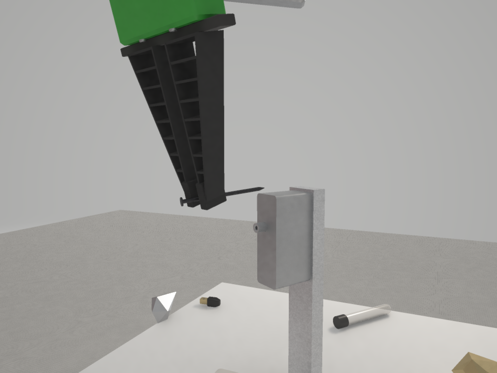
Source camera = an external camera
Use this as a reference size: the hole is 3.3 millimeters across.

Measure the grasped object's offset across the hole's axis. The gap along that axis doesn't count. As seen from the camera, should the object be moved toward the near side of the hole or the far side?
far
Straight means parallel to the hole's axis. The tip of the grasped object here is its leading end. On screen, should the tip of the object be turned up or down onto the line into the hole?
down
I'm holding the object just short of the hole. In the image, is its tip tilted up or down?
Up
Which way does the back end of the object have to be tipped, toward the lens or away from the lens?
Toward the lens
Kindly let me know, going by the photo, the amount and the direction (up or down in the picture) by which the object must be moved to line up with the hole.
Down, 30.6 mm
